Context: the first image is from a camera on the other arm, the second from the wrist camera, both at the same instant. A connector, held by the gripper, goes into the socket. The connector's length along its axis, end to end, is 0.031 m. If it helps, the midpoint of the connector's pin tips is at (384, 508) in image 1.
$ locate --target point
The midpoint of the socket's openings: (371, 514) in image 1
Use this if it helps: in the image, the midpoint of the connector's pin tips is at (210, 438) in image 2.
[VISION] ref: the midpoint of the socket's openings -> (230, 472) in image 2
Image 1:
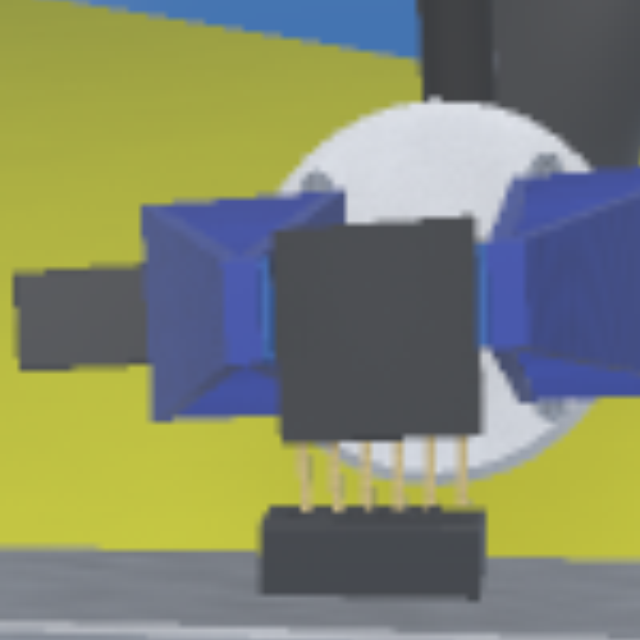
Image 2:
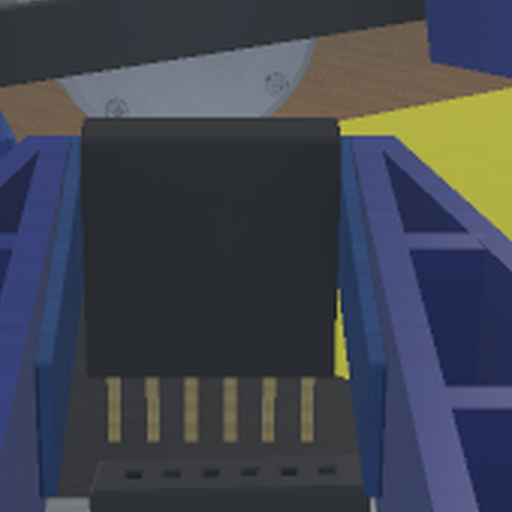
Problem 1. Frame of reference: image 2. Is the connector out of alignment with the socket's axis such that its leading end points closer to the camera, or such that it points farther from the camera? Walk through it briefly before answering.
If it were straight, the connector would be seen about 68° from end-on
It's seen about 55° from end-on
Its upper end leans 68 - 55 = 13° closer to the camera, so its leading end points farther from the camera
So: Farther
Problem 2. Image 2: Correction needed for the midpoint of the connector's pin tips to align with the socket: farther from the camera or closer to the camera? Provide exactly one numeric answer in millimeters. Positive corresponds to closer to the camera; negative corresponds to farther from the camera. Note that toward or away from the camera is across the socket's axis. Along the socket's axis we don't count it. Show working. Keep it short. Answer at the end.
Image 2: leading end at (210, 438), socket at (230, 472)
Image 1: leading end at (384, 508), socket at (371, 514)
Let g be the gap along the axis, d the offset away from image 2's camera, and s the offset to the right in image 2
s ≈ -1.6 mm
In image 2 it looks 3.1 mm out along the axis: 0.92 g + 0.4 d = 3.1
In image 1 it looks 0.7 mm out along the axis: 0.95 g - 0.31 d + 0.02 s = 0.7
Solving: g = 1.9 mm, d = 3.4 mm
So: +3.4
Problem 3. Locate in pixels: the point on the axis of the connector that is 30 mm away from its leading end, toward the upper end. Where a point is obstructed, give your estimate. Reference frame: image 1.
(374, 235)
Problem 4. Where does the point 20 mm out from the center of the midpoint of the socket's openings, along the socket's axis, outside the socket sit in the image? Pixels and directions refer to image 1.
(369, 342)
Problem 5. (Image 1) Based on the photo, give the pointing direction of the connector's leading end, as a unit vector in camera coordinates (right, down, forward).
[0.06, 0.98, 0.17]
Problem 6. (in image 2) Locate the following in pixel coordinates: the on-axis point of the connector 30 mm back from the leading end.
(210, 142)
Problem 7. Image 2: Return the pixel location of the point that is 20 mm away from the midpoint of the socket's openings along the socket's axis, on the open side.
(220, 257)
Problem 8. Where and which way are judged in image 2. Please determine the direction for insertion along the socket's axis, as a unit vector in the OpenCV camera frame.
[0.04, 0.98, 0.17]
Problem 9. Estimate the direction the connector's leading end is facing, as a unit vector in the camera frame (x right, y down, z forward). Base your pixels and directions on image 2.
[0.00, 0.93, 0.38]
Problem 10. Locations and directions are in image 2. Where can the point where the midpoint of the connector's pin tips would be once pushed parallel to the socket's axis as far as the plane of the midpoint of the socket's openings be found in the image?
(211, 457)
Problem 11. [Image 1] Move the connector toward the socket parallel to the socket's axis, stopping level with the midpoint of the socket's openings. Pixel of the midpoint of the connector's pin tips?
(384, 524)
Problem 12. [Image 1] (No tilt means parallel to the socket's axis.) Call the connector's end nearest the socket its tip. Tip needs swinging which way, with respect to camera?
Away from the camera.
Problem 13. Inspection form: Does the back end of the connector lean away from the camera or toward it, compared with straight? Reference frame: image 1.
The back end leans 12° away from the camera.
